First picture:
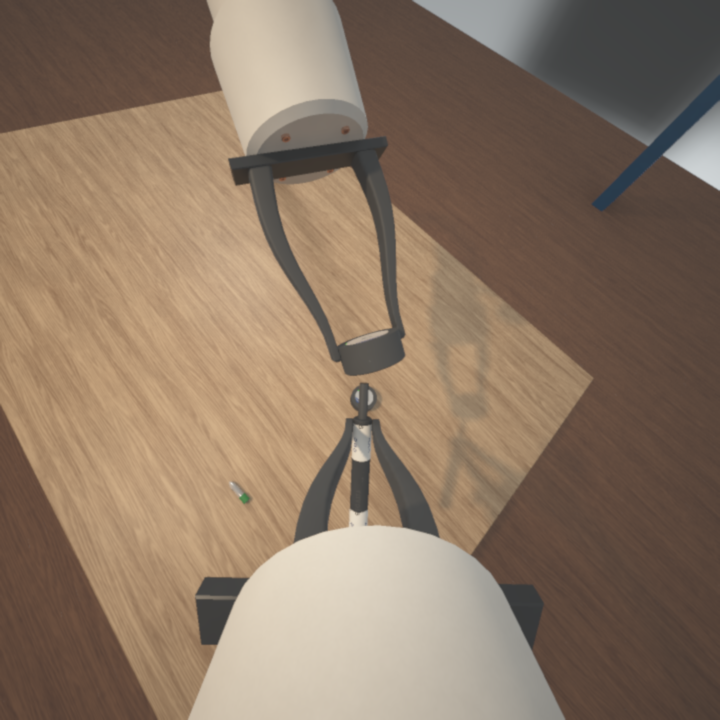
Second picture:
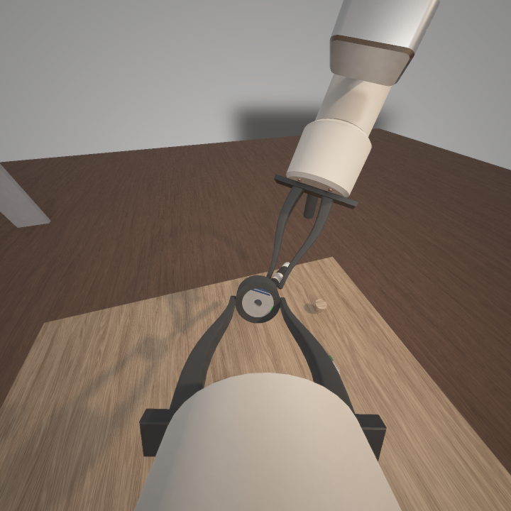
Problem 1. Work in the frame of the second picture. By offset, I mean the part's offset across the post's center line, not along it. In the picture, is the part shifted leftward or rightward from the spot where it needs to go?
It's shifted leftward.
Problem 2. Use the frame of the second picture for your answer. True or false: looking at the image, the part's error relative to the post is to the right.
False
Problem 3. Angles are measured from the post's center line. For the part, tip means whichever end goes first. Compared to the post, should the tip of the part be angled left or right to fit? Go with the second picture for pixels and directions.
Right.
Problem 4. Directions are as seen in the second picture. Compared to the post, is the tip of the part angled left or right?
Left.
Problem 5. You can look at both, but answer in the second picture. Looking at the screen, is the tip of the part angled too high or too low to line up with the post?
Too high
